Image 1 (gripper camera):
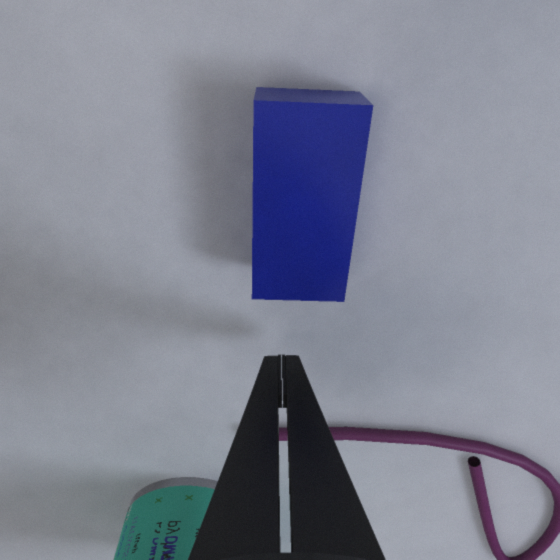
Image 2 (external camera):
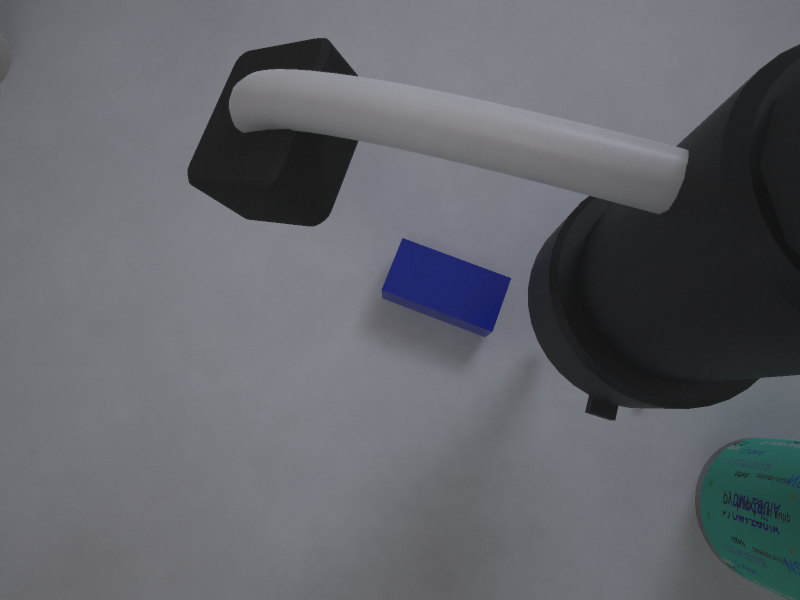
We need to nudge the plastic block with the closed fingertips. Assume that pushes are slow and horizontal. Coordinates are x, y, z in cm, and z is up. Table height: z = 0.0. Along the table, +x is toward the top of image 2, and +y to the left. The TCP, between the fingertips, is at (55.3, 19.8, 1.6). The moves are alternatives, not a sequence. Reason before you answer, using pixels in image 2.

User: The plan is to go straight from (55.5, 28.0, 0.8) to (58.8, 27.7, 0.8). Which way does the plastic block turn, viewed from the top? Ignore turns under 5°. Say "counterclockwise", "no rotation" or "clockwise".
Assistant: Center of mass: (444, 288)
Path: (403, 333) to (408, 275)
Looking along the push, its line passes 2.1 cm left of the center of mass.
Pushing on the left turns it clockwise.
Answer: clockwise

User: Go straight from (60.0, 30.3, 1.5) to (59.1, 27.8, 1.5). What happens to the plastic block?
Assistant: Center of mass: (444, 288)
Path: (361, 251) to (406, 268)
Looking along the push, its line passes 0.2 cm left of the center of mass.
That leaves almost no lever to turn it.
Answer: It slides along with almost no turn.

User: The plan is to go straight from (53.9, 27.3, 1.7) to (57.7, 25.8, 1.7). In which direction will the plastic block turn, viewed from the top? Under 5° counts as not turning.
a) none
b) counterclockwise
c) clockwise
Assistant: Center of mass: (444, 288)
Path: (417, 362) to (443, 291)
The line of the push goes through the center of mass.
That leaves almost no lever to turn it.
Answer: a

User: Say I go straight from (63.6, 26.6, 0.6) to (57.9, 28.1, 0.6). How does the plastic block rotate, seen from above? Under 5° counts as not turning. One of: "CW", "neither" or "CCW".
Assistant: Center of mass: (444, 288)
Path: (426, 197) to (400, 292)
Looking along the push, its line passes 2.3 cm right of the center of mass.
Pushing on the right turns it counterclockwise.
Answer: CCW

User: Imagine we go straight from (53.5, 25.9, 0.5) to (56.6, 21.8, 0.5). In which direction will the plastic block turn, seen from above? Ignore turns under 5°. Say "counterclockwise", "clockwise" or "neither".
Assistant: Center of mass: (444, 288)
Path: (441, 370) to (512, 315)
Looking along the push, its line passes 3.5 cm right of the center of mass.
Pushing on the right turns it counterclockwise.
Answer: counterclockwise
